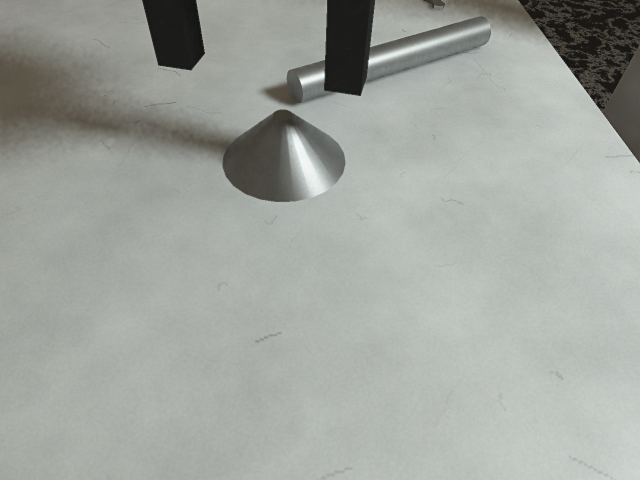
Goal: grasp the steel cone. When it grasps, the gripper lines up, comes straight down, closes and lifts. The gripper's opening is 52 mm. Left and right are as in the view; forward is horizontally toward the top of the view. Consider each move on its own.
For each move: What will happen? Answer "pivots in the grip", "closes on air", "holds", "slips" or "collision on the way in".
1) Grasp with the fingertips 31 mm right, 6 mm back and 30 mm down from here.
collision on the way in
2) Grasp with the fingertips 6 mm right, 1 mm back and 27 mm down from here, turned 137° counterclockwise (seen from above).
slips
